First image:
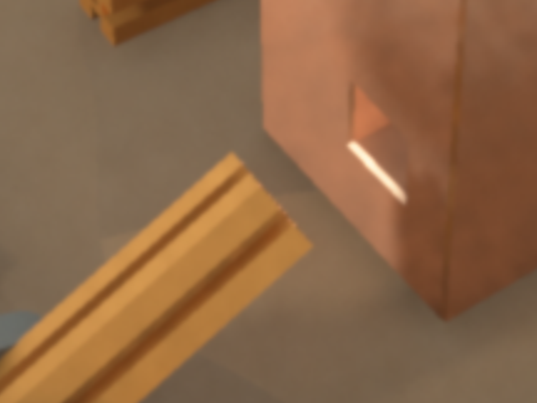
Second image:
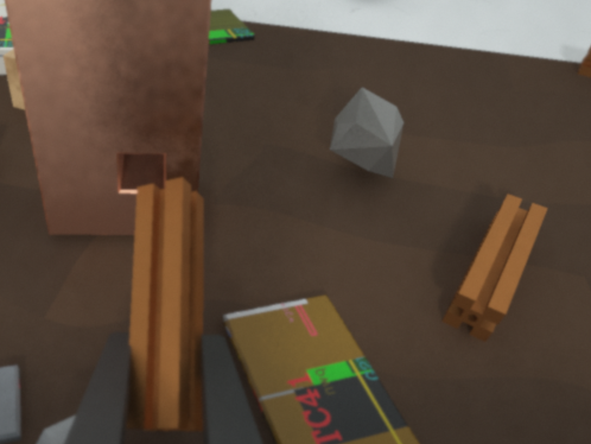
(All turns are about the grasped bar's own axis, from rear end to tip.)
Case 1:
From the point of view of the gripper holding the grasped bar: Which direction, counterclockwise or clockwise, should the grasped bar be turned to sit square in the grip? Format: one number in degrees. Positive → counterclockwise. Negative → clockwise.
-27

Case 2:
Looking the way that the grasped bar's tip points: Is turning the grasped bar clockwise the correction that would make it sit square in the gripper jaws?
yes

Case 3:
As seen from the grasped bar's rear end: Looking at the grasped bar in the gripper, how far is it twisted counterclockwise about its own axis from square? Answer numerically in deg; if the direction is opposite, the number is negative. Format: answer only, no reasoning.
27
